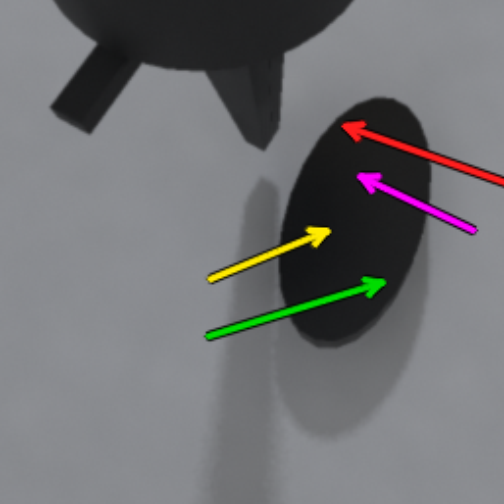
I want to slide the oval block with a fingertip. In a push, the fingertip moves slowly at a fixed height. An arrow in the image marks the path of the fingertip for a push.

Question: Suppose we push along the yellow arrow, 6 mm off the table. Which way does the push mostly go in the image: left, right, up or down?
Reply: right

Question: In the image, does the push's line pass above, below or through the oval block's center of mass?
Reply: Through it

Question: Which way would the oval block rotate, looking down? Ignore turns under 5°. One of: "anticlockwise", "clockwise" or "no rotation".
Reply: no rotation
